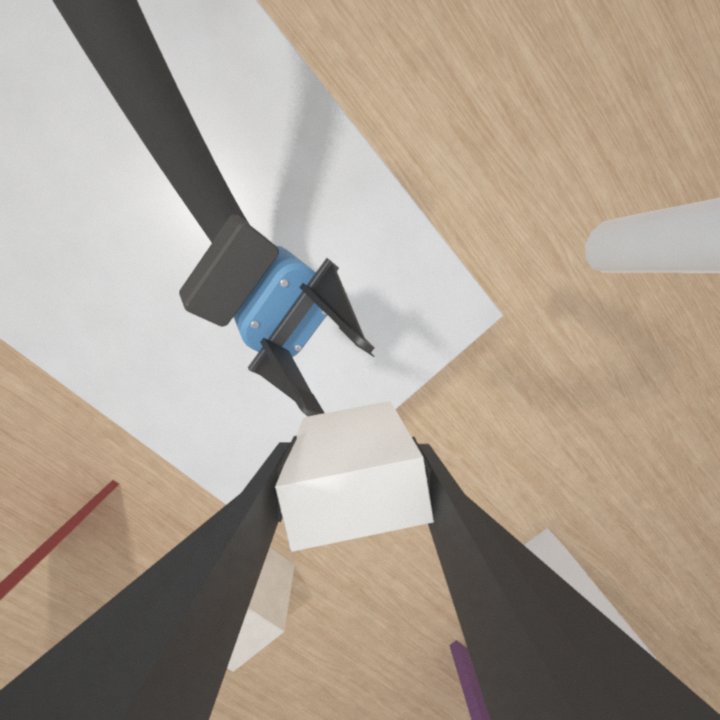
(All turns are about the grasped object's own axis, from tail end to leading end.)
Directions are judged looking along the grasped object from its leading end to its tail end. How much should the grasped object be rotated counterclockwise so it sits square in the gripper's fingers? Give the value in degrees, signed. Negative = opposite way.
+11
